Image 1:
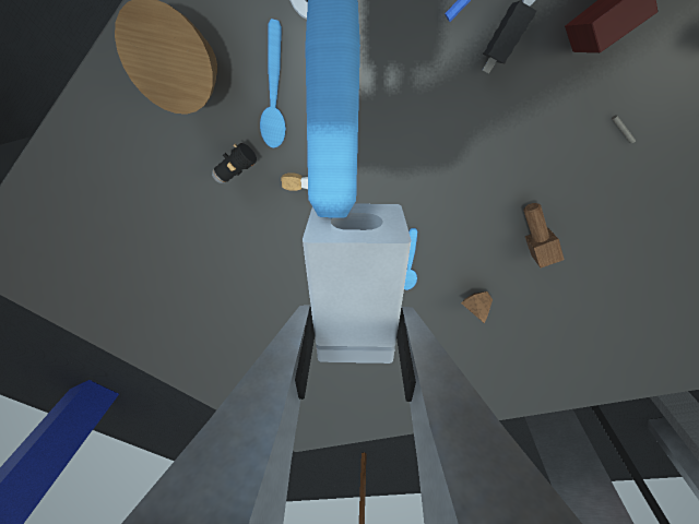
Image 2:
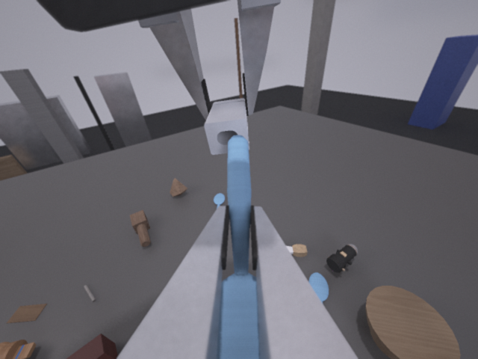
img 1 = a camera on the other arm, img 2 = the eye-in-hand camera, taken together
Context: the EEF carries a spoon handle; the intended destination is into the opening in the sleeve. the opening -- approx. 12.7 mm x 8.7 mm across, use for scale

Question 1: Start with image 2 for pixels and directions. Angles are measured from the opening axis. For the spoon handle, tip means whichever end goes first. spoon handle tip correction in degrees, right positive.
4

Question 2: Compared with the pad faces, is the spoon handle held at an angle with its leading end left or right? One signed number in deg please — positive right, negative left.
-2

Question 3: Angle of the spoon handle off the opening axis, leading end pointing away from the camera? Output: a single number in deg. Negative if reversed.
-21

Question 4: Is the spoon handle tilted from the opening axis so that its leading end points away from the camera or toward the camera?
toward

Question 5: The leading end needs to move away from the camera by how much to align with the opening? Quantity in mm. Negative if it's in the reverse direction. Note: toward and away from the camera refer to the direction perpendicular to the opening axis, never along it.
1.0

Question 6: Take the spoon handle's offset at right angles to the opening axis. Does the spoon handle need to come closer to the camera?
No.

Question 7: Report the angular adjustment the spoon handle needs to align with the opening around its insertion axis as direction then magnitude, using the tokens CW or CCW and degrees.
CCW 8

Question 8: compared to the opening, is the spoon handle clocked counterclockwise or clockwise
clockwise

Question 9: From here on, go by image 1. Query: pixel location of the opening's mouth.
(356, 221)

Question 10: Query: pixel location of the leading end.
(332, 216)

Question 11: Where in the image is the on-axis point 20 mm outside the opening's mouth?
(357, 132)

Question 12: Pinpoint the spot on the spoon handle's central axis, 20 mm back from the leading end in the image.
(332, 126)

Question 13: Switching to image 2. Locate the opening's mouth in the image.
(227, 137)

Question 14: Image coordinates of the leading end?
(237, 138)

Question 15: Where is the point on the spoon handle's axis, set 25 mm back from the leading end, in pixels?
(238, 174)

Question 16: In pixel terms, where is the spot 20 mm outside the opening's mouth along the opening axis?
(225, 154)

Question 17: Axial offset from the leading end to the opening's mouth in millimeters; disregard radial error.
1.0 mm

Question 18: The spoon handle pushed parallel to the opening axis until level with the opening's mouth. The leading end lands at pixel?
(237, 137)

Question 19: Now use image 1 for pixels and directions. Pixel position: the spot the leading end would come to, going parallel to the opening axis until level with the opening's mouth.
(332, 220)
